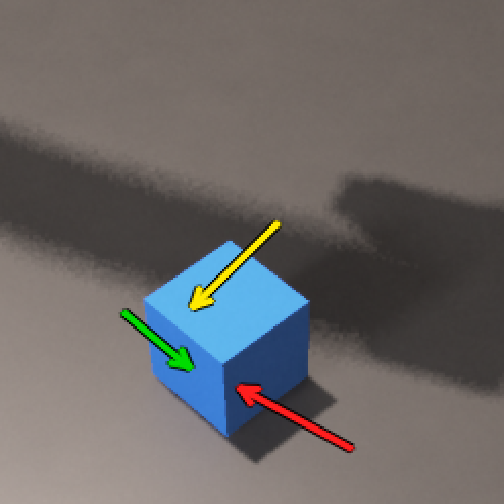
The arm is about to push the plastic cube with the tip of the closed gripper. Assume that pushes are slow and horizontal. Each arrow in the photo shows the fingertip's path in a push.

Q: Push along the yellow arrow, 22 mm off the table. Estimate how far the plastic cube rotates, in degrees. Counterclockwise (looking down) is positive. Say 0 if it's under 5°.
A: 28
